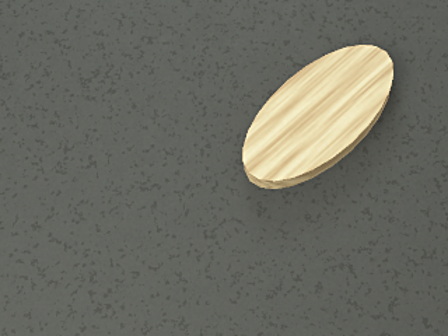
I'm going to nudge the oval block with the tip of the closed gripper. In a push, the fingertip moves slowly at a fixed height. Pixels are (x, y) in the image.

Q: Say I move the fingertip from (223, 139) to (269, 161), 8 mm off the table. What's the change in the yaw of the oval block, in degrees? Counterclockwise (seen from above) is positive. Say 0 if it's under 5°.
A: 16
